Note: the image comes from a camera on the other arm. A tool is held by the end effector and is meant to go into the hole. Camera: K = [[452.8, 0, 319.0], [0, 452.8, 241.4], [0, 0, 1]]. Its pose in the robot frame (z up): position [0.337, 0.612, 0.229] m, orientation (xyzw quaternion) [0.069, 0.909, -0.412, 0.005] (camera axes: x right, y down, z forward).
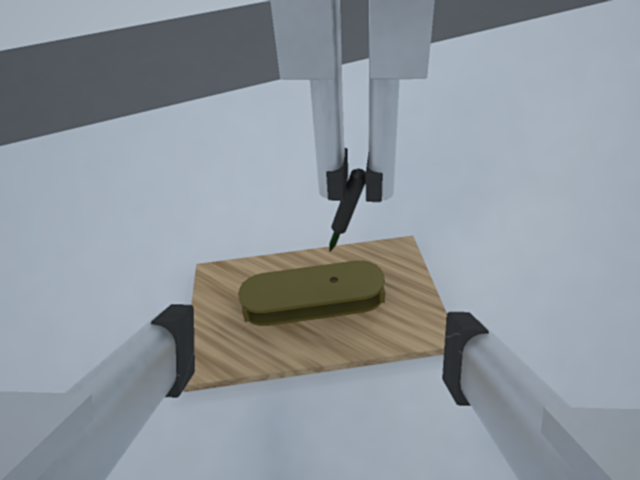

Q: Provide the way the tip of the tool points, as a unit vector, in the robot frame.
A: [0.30, -0.09, -0.95]

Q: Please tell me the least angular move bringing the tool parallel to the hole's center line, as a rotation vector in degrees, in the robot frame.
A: [5, 18, 0]

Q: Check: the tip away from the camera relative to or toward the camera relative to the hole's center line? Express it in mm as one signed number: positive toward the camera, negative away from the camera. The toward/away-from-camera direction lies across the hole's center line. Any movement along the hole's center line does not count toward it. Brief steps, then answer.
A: Tip at (329, 251), hole at (333, 279)
Gap along the axis ≈ 20.7 mm
Pushed straight in, it lands at (331, 275)
Its miss has a component of 3.9 px away from the camera
Scale that way ≈ 1.14 px/mm
Offset = 3.9 / 1.14 = 3.4 mm
Answer: -3.4

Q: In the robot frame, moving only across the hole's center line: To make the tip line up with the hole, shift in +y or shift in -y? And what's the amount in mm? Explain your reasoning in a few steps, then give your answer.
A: Move right ≈ 1.3 mm, along [-1.00, 0.09, 0.00]
Move away from the camera ≈ -3.4 mm, along [-0.09, -1.00, 0.00]
y: 1.3 × 0.09 + -3.4 × -1.0 = 3.5 mm
Answer: 3.5 mm +y

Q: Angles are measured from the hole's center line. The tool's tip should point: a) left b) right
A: b

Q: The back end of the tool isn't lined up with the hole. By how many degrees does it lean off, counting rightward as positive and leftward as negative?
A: +18°

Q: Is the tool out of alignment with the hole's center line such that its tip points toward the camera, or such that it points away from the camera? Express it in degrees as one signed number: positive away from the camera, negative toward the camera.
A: 3

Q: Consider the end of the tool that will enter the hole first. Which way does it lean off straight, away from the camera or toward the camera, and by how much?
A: Away from the camera, 3°

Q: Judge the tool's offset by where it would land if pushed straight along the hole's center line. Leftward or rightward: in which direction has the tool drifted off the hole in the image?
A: Leftward

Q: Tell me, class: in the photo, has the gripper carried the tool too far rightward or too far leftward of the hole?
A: It has carried it too far leftward.

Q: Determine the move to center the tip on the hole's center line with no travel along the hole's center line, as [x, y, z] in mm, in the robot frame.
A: [-1.0, 3.5, 0.0]
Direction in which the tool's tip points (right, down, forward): [-0.25, 0.69, 0.68]
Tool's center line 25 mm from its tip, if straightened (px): (327, 219)
